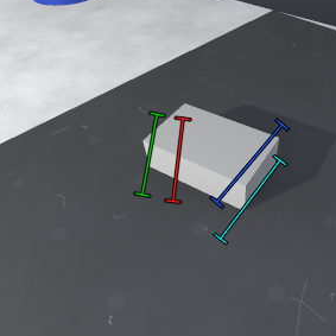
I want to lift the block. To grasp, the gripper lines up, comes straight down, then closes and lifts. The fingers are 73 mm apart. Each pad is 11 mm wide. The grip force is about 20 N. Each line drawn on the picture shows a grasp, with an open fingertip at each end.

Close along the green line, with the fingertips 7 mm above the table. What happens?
It slips out as the fingers close.
